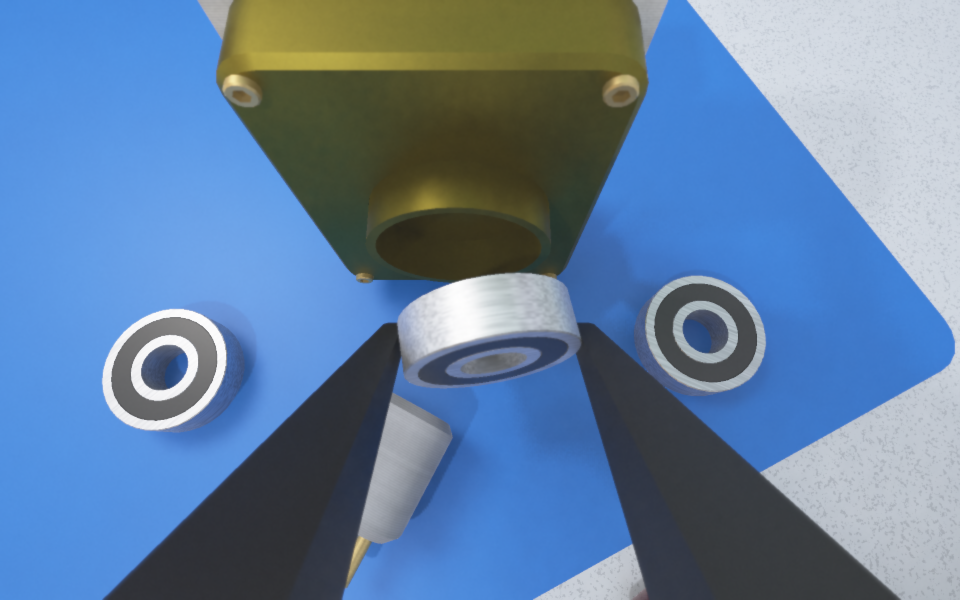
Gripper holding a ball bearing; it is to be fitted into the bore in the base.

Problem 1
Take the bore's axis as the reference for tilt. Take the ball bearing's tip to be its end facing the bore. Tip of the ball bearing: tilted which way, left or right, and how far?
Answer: 10° to the left
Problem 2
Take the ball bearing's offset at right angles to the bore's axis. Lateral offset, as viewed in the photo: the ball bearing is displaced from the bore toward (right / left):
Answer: Right
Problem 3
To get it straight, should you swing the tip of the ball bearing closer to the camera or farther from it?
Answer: closer
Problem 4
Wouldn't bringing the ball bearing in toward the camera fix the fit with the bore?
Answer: No
